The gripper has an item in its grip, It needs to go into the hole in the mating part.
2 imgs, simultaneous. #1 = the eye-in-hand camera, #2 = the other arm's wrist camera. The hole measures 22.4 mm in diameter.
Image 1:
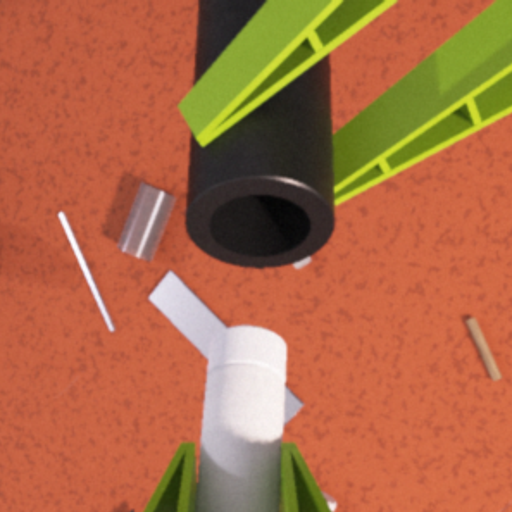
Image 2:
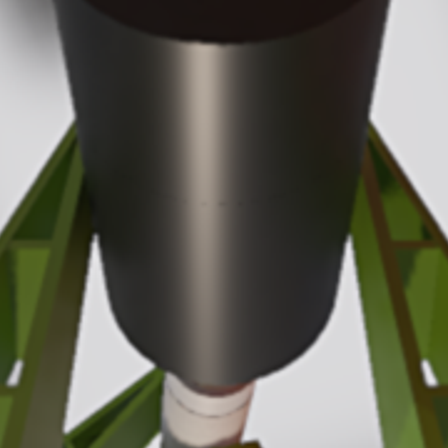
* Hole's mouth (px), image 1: (259, 227)
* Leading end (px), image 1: (248, 343)
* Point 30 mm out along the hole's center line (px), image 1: (258, 348)
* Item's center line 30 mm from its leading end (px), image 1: (238, 480)
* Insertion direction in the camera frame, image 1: [0.03, -0.92, 0.40]
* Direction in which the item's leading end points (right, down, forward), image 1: [0.07, -0.89, 0.45]
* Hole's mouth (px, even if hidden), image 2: (222, 274)
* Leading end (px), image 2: (215, 349)
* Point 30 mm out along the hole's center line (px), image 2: (222, 362)
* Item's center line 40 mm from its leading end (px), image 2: (201, 436)
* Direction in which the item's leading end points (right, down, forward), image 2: [0.07, -0.59, -0.81]
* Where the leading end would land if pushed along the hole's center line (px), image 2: (214, 263)
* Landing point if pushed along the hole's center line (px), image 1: (250, 227)

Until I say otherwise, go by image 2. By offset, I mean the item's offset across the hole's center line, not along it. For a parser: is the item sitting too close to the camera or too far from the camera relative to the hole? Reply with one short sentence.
It is too far from the camera.

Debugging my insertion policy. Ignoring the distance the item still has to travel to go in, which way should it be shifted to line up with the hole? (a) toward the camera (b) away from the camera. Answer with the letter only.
a

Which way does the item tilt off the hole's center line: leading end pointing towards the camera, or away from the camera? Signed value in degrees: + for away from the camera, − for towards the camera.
-0.4

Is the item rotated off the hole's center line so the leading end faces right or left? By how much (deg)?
Right, 4.2°
